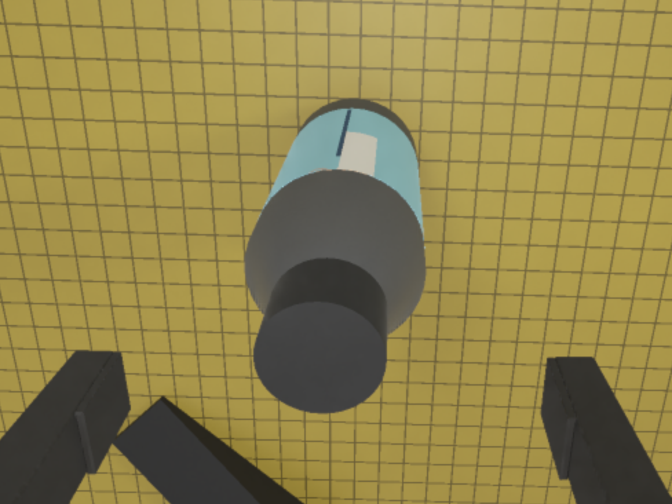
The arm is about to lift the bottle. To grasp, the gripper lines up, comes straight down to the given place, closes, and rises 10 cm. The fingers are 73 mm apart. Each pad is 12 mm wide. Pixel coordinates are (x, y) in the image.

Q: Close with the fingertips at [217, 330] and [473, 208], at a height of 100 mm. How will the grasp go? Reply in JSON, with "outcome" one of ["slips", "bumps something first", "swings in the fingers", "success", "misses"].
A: {"outcome": "success"}
